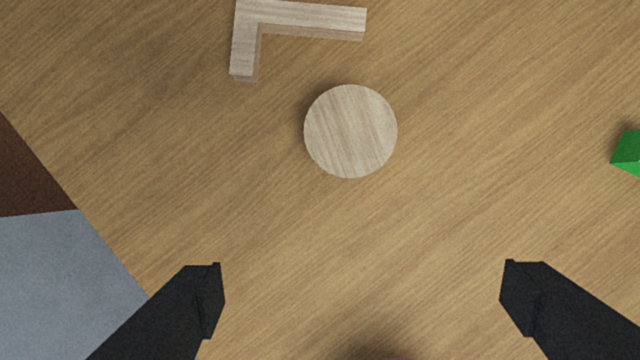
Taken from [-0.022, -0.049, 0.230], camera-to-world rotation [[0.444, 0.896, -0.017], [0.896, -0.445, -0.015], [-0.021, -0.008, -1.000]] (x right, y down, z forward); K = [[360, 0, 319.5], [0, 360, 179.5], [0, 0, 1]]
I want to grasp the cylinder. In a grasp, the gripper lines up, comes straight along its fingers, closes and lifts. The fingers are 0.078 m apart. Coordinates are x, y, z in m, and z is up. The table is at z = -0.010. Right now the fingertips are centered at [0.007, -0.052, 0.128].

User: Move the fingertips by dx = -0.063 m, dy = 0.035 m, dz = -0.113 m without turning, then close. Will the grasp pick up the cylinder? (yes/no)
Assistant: yes

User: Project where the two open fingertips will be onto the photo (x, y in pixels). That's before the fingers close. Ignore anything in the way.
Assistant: [283, 110] and [413, 107]

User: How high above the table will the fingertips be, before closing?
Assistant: 0.025 m
